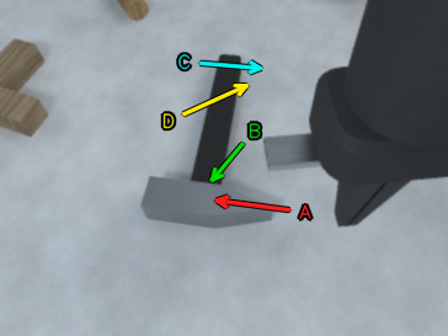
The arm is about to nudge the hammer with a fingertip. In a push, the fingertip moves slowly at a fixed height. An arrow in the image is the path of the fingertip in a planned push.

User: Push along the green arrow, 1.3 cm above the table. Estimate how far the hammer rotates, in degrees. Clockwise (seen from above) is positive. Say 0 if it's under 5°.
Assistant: -15
